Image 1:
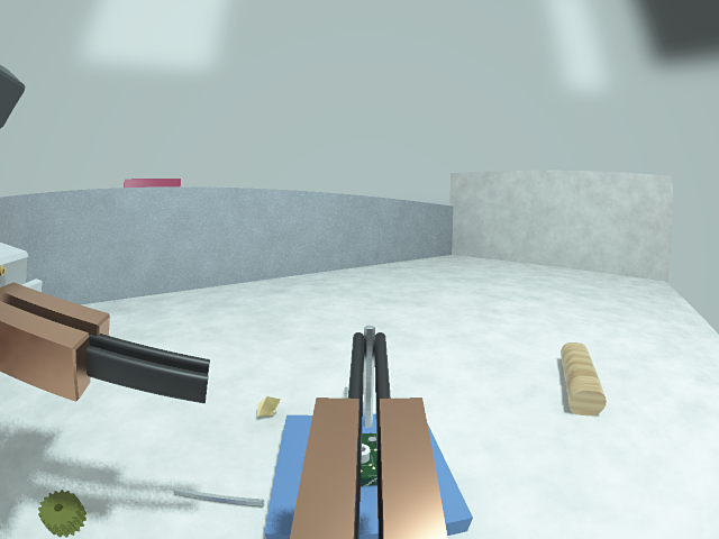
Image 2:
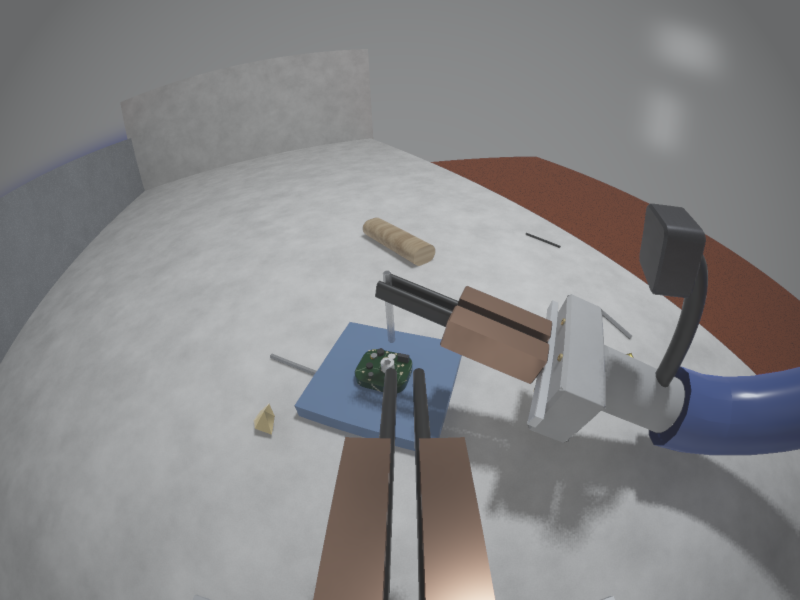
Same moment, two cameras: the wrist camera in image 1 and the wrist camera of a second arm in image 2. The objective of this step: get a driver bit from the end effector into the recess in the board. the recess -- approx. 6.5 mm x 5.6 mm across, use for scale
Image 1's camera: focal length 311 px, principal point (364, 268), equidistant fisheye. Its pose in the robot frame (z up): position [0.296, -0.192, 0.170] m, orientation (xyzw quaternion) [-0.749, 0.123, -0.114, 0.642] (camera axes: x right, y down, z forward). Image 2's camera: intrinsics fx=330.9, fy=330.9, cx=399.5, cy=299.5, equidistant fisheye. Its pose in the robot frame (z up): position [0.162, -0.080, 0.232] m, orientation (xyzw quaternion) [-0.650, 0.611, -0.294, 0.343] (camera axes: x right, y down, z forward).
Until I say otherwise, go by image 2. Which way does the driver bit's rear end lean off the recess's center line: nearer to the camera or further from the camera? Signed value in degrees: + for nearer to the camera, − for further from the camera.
0

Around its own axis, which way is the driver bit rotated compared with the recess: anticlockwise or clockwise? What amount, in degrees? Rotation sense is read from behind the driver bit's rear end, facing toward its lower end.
Unclear from this view: somewhere between 24° clockwise and 10° anticlockwise. A closer look or another angle would help.

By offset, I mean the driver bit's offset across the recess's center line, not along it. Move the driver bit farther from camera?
No

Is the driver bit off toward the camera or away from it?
away

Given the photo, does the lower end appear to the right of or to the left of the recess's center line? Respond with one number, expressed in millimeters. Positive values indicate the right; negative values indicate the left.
5.0

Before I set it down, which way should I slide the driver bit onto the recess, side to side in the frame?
Left
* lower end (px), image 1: (367, 425)
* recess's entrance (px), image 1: (361, 449)
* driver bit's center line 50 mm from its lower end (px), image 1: (369, 349)
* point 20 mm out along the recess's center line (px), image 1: (361, 425)
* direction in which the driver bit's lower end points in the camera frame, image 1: [-0.01, 0.99, 0.15]
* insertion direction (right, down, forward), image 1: [-0.01, 0.99, 0.15]
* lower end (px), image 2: (391, 340)
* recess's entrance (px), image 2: (387, 362)
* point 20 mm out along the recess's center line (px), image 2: (385, 344)
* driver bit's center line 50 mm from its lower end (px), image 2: (387, 287)
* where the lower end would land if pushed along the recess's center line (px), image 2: (393, 360)
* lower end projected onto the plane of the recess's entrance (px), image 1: (367, 452)
